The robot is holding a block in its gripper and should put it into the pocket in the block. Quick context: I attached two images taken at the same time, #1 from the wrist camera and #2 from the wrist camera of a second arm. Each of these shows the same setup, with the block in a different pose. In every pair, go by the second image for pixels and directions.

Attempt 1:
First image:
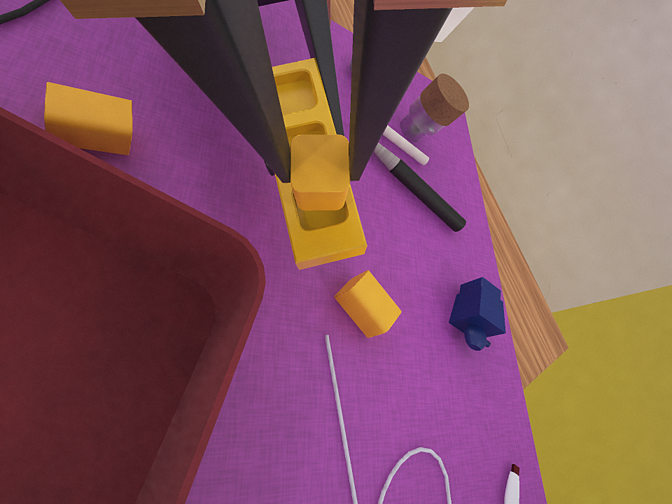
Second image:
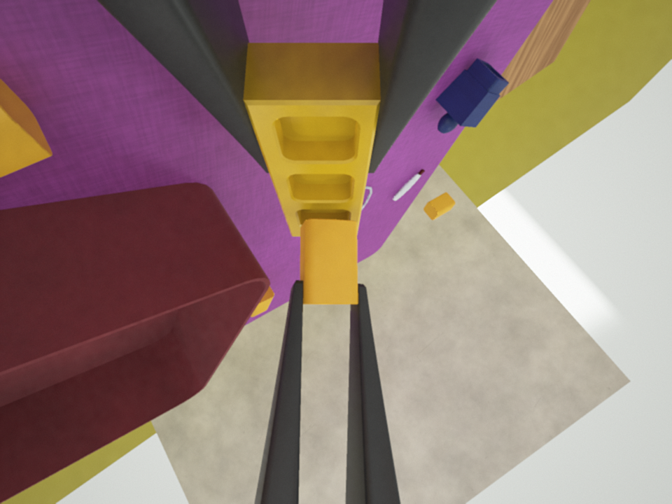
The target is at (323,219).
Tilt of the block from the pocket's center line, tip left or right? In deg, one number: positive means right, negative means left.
0

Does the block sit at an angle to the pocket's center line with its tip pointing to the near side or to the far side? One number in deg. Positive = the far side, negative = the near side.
-8

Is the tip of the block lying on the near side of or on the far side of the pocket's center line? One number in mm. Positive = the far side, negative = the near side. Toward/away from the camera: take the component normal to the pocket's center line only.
-5.8
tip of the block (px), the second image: (327,225)
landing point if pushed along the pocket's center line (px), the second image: (327,214)

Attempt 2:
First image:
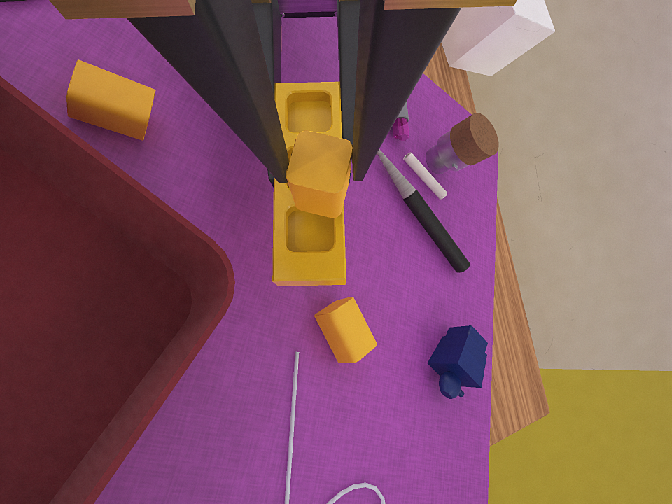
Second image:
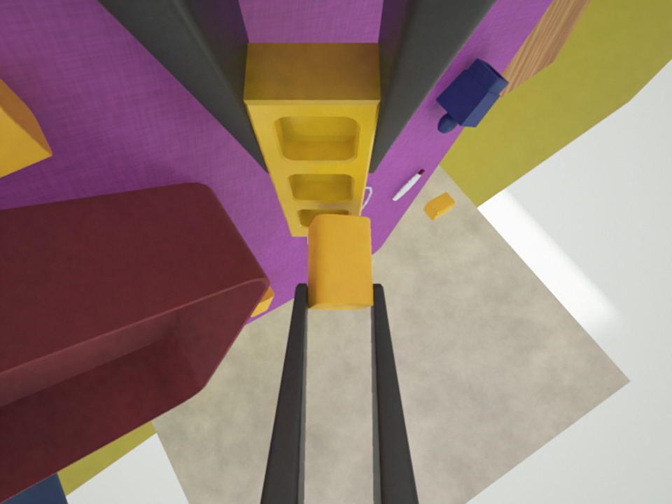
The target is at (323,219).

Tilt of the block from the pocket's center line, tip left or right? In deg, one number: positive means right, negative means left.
-1

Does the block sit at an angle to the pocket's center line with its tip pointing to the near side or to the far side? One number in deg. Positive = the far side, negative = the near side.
-2

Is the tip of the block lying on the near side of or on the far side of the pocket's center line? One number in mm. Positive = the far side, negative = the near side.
-14.2
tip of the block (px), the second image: (338,223)
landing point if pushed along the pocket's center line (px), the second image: (338,206)
